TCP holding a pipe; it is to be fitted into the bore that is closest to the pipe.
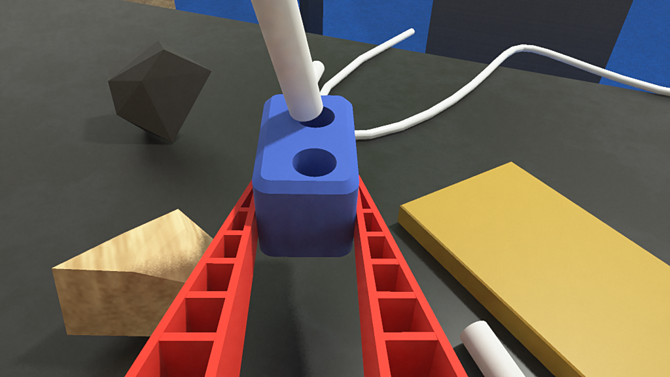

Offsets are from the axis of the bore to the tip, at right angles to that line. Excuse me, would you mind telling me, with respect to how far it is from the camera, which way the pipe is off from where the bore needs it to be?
Too far from the camera
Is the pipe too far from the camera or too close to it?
Too far from the camera, by 1.1 mm.
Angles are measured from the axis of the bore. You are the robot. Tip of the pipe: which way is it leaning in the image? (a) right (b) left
a
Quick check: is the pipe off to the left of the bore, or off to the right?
It's off to the left.
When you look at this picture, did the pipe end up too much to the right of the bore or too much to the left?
left
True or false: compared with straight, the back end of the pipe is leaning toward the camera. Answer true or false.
true
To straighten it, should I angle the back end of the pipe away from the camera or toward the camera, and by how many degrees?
Away from the camera, 14 degrees
